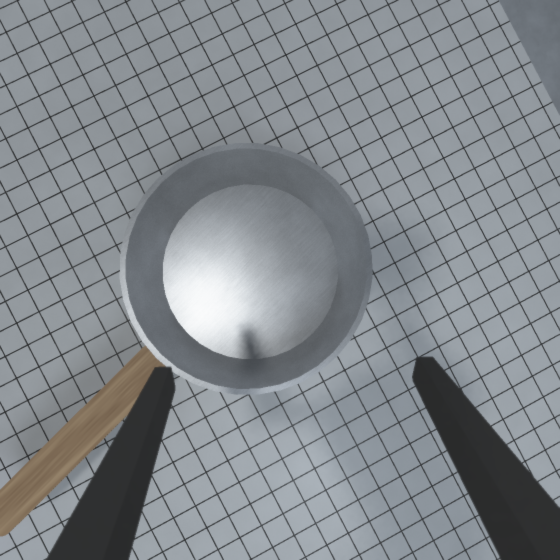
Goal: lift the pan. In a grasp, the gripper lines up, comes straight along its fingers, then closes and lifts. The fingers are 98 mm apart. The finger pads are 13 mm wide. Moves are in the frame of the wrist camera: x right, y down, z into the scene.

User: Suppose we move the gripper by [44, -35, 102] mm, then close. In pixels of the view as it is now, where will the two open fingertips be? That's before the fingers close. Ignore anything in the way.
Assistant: [282, 284] and [421, 280]

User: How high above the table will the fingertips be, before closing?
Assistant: 19 mm

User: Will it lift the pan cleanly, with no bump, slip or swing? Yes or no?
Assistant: No

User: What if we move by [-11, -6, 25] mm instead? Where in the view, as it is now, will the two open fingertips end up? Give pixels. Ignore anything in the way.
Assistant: [165, 349] and [370, 342]

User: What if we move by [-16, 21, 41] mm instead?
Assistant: [166, 395] and [354, 388]

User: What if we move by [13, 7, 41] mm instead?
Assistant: [222, 368] and [408, 360]

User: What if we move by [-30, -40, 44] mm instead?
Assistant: [141, 277] and [326, 272]

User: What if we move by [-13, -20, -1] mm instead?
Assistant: [140, 327] and [383, 319]

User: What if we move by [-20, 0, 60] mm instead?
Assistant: [169, 347] and [339, 341]

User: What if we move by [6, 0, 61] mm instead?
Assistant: [216, 347] and [385, 341]
